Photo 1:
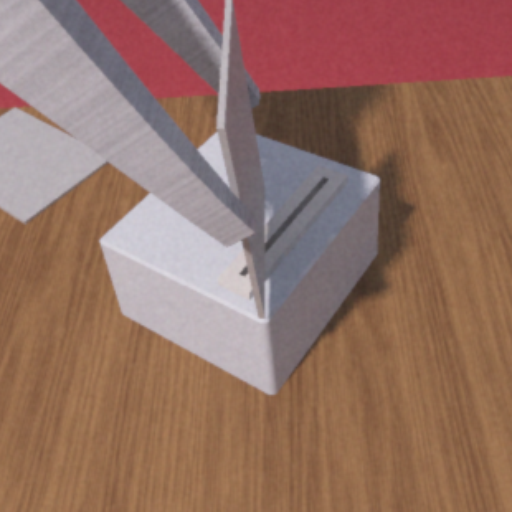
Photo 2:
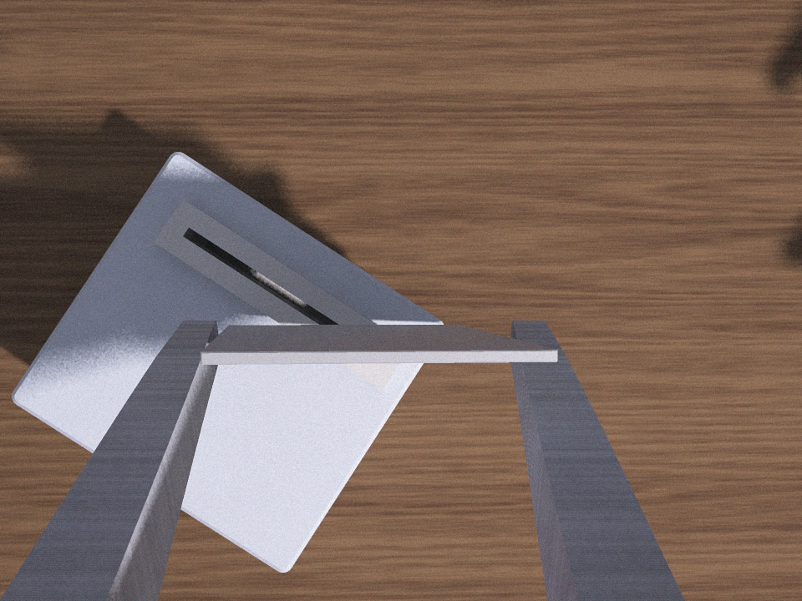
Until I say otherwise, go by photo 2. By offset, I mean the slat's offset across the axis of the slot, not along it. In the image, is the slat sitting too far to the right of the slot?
Yes

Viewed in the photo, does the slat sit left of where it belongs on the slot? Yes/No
No

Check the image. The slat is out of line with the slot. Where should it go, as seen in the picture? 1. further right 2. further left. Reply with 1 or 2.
2

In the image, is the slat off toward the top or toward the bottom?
Bottom

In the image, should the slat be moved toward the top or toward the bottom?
Top

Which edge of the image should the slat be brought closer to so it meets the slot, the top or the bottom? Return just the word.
top

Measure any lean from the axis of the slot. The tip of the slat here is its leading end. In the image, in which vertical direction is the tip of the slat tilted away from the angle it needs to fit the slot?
Up

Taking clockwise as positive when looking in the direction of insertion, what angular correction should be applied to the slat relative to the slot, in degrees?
32.9°

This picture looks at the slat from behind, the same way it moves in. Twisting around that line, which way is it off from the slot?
Counterclockwise.

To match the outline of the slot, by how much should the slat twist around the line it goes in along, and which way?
Clockwise, 32.9°.

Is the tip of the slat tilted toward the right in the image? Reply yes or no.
no
